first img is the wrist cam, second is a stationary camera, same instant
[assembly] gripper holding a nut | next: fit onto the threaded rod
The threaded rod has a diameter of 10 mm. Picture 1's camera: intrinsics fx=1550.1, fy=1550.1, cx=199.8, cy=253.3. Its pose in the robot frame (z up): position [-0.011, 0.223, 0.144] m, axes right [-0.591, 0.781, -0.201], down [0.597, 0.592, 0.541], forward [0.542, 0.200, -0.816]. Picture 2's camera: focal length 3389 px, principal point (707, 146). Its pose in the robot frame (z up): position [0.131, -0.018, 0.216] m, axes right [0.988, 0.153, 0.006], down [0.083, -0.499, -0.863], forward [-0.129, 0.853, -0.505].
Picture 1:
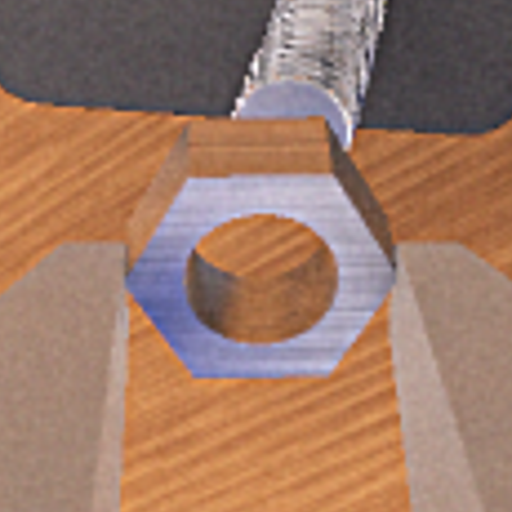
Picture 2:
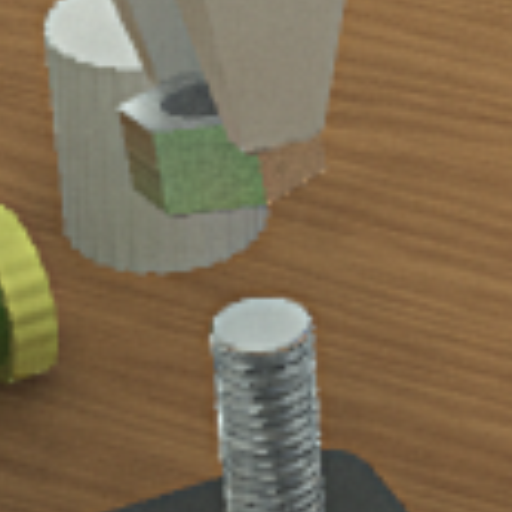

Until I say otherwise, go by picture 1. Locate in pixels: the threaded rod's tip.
(291, 131)
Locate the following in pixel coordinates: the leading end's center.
(257, 216)
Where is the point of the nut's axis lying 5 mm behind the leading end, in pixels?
(259, 253)
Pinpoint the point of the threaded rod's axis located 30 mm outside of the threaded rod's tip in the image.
(221, 350)
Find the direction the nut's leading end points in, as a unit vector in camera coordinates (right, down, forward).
[0.00, -0.53, 0.85]
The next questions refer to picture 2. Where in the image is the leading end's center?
(230, 181)
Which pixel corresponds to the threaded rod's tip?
(261, 322)
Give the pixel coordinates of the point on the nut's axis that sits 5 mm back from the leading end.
(221, 131)
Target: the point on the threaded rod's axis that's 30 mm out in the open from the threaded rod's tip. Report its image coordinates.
(241, 51)
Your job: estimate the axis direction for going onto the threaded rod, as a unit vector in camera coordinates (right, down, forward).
[-0.01, 0.86, 0.51]
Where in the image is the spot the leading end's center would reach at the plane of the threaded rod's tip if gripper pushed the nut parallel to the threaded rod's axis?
(241, 328)
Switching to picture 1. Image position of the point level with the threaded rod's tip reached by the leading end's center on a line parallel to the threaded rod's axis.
(292, 108)
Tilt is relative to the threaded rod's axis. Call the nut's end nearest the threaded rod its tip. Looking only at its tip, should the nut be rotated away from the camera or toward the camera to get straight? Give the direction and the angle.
Toward the camera, 4°
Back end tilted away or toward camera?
toward
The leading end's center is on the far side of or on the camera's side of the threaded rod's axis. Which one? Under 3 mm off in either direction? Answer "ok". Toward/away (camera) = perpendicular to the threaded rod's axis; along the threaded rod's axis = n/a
ok
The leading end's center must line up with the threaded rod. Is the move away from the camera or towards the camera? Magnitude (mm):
away, 2.0 mm
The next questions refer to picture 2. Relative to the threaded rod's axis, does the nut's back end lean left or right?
left
